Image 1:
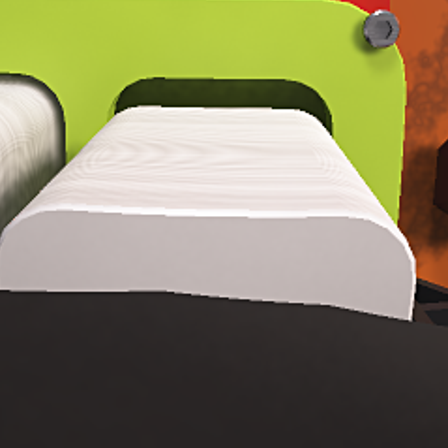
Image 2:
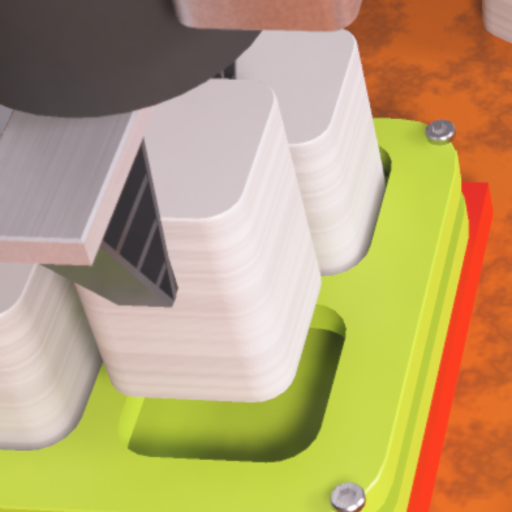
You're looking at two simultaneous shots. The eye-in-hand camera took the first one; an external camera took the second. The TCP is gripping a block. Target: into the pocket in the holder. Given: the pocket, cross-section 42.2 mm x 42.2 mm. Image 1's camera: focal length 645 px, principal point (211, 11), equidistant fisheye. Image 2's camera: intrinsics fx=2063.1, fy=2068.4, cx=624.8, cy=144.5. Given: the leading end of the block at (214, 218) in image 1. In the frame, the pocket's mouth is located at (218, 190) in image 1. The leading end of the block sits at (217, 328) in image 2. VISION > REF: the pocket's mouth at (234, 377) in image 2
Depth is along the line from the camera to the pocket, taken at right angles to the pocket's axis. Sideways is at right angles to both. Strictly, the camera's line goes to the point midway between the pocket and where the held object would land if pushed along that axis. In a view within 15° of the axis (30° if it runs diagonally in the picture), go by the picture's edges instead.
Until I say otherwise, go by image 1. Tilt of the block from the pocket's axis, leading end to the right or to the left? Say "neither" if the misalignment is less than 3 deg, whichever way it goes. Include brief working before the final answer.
Leading end at (214, 218)
20 mm back along its center line: (210, 267)
If it were straight, that would be at (210, 267)
The difference has a component of 0.1 px to the right
At about 7.39 px/mm, that's 0.1 / 7.39 = 0.0 mm
Its tail end leans asin(0.0 / 20) = 0° that way
Final answer: neither
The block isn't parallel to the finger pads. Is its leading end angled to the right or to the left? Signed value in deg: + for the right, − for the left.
0
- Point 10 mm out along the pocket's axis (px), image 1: (217, 206)
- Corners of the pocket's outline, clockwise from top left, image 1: (105, 76), (334, 79), (323, 290), (109, 286)
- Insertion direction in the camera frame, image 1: [0.03, -0.02, 1.00]
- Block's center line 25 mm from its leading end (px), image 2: (191, 242)
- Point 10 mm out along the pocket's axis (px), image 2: (224, 346)
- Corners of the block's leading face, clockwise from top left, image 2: (155, 258), (325, 264), (285, 403), (104, 395)
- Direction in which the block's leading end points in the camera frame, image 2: [0.07, 0.72, 0.69]
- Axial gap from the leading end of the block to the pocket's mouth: 15.0 mm
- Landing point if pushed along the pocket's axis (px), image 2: (232, 376)
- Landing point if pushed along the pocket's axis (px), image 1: (215, 192)
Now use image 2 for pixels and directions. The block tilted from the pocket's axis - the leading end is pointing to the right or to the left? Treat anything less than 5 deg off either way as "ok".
ok
